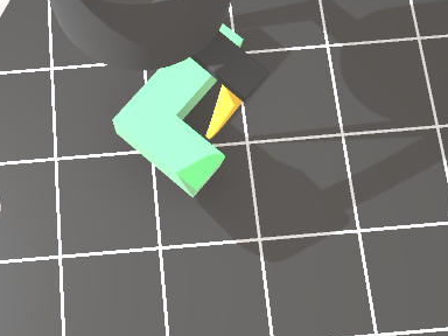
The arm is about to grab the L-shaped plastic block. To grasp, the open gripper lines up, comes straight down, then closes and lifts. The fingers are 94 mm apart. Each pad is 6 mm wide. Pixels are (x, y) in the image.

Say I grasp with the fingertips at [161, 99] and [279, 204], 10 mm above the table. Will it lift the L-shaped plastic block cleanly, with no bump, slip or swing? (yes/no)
no
